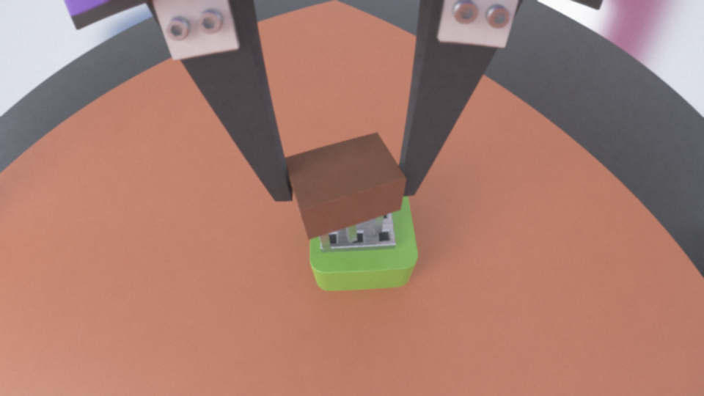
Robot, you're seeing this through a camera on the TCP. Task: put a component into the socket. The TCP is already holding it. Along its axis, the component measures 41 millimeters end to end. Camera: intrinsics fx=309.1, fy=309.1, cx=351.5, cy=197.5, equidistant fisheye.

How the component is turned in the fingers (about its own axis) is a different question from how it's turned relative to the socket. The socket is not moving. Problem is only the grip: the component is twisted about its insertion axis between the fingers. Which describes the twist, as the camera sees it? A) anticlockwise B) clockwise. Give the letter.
A
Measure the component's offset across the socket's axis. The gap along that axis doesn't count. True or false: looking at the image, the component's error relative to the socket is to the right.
False
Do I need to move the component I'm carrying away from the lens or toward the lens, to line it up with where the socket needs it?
I need to move it away from the lens.
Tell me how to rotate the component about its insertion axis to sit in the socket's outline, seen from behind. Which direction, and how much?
Clockwise, 17.2 degrees
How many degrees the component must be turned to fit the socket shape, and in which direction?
17.2° clockwise
